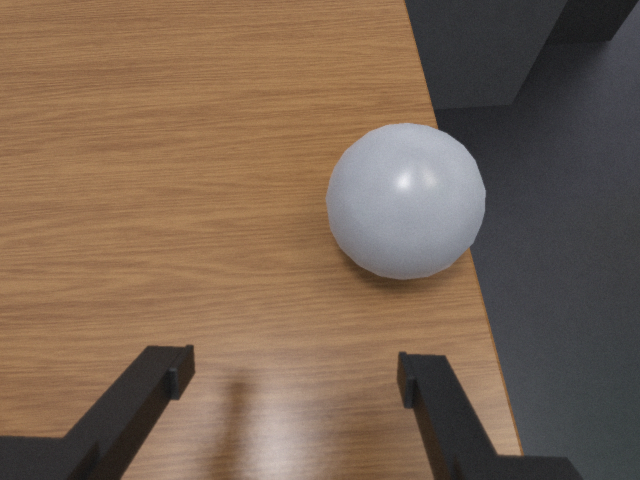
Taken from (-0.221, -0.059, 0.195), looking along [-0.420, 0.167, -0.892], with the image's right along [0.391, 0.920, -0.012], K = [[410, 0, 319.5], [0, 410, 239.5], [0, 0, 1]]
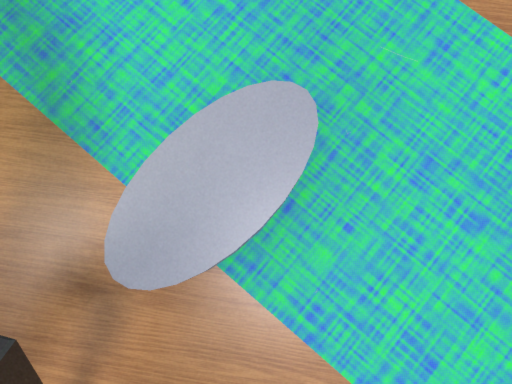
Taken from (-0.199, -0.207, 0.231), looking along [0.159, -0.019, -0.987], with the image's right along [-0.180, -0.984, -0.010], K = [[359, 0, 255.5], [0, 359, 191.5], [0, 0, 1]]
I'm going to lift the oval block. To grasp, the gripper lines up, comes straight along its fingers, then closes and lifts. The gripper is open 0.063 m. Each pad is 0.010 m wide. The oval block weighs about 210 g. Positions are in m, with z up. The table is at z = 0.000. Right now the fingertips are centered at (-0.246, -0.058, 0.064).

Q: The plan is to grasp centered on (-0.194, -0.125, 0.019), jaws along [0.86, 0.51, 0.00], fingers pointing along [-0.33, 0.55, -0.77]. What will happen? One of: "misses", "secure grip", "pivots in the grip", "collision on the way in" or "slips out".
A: slips out
